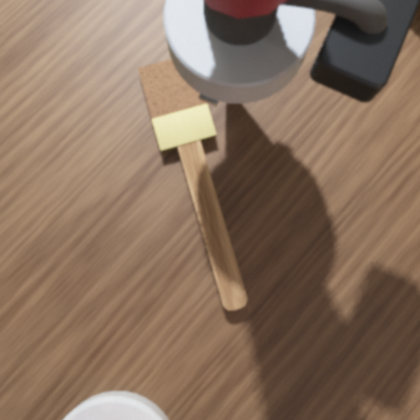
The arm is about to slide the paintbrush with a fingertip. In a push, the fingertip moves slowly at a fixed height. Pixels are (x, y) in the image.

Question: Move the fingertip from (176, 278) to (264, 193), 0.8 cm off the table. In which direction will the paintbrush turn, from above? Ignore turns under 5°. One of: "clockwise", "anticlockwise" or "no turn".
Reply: anticlockwise
